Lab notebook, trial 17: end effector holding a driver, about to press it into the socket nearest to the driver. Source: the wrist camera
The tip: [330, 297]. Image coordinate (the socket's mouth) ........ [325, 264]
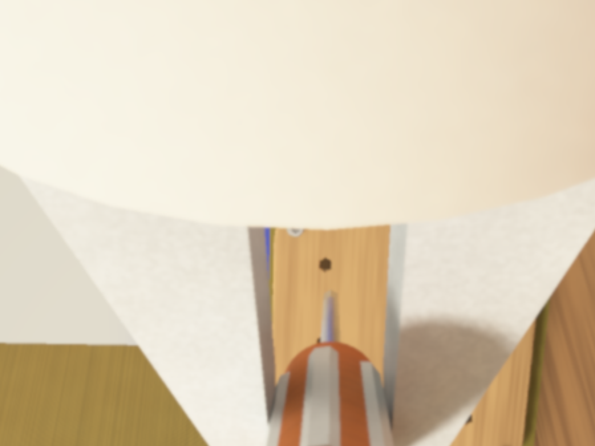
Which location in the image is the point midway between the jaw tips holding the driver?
[329, 428]
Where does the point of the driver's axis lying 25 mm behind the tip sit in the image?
[330, 318]
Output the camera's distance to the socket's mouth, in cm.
30.1 cm
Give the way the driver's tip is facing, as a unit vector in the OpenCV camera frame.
[0.03, -0.32, 0.95]
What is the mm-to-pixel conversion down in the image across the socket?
3.8
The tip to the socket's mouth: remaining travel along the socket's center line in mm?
Hard to tell when looking along the axis: roughly 59 to 90 mm. A look from the side would help.
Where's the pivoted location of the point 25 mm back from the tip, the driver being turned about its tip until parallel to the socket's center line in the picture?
[338, 325]
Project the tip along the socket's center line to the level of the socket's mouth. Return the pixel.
[316, 243]
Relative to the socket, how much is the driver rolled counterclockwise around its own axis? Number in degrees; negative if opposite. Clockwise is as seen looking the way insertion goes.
+3
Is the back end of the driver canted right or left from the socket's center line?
Left
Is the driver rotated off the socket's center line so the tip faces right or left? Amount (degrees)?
3 degrees right
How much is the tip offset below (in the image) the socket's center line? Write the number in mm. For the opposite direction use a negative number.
-6
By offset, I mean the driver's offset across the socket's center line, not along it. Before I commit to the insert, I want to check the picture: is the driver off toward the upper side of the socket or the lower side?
It's off toward the upper side in the picture.
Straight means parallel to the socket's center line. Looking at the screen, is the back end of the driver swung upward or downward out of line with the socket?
upward
